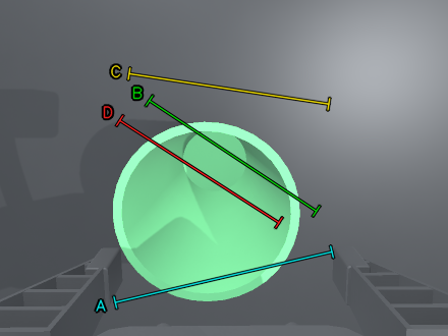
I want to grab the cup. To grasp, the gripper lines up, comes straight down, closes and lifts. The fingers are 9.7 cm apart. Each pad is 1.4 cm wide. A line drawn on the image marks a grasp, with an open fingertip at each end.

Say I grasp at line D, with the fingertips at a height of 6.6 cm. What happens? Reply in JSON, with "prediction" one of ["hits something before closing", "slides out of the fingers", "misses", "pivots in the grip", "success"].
{"prediction": "success"}
